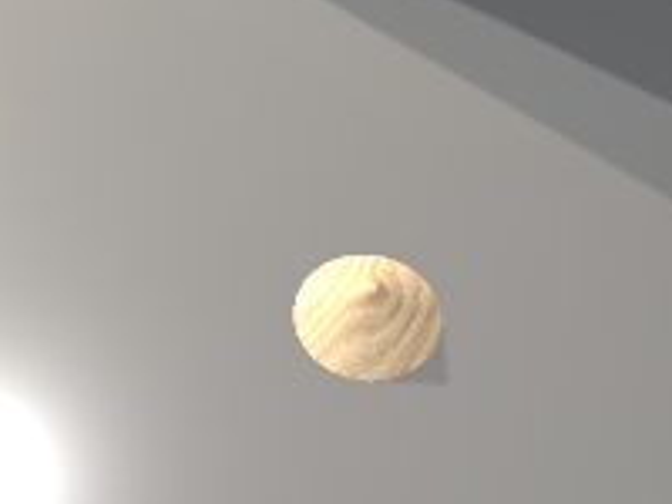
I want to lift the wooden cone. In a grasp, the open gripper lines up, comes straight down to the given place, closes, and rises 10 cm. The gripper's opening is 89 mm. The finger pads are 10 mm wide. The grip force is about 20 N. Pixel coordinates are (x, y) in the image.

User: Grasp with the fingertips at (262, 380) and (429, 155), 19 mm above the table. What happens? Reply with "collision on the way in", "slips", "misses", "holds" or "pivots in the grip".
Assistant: misses
